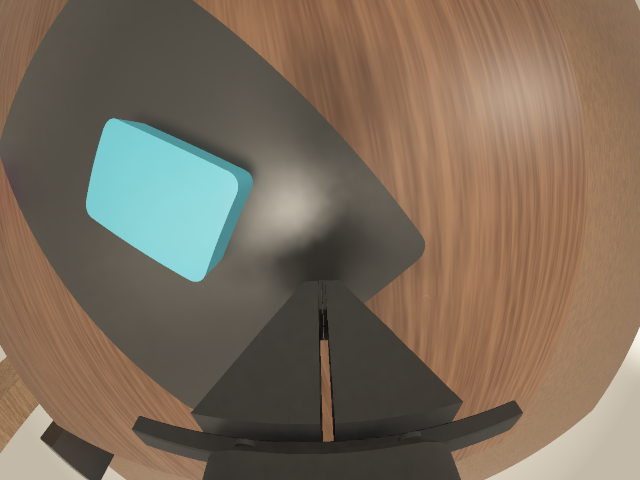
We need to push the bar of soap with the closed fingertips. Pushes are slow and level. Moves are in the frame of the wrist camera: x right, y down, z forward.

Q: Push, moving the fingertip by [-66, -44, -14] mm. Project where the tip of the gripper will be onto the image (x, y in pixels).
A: [180, 201]

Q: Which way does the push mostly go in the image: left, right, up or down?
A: left

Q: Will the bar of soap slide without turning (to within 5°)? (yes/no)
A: yes

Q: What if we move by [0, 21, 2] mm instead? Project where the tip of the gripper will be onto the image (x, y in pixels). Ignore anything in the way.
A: [322, 333]

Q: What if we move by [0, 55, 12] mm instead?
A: [321, 380]

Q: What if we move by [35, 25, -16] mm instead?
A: [400, 352]
